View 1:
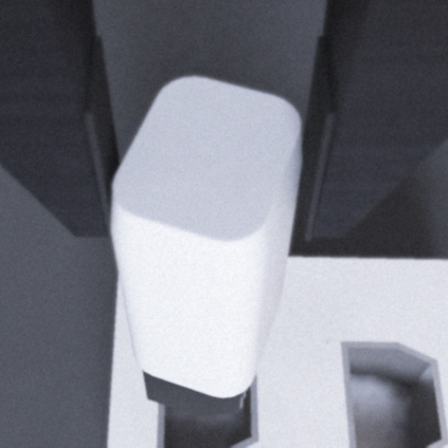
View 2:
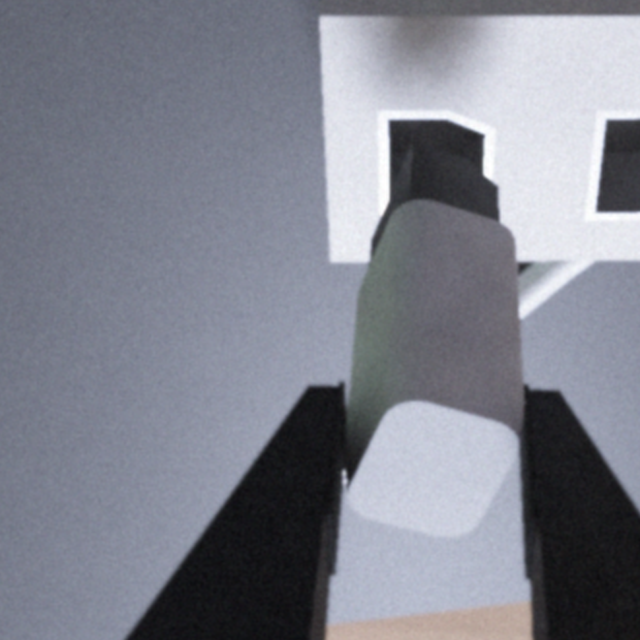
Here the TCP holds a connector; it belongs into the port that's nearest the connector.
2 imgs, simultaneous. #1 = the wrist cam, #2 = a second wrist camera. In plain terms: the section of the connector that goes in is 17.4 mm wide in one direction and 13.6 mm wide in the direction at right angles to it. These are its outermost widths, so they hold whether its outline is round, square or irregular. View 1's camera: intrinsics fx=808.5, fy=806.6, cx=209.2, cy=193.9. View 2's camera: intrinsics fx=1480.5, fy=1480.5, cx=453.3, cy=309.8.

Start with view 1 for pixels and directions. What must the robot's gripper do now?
Tilt the connector's back end 3° right and 5° to the near side, pivoting on its leading end. Twist it 20° counterclockwise, as seen from its back end. Move the connector 2.3 mm to the near side. Then slide it straight in.
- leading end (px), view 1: [209, 362]
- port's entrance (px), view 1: [208, 397]
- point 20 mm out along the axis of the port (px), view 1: [213, 358]
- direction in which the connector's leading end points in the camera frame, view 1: [0.00, 0.58, 0.81]
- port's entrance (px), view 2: [436, 167]
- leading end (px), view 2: [437, 205]
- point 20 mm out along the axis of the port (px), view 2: [440, 261]
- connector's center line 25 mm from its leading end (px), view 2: [435, 319]
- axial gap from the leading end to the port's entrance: 11.0 mm
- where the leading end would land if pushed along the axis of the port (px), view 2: [435, 155]
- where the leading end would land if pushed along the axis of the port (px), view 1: [206, 384]
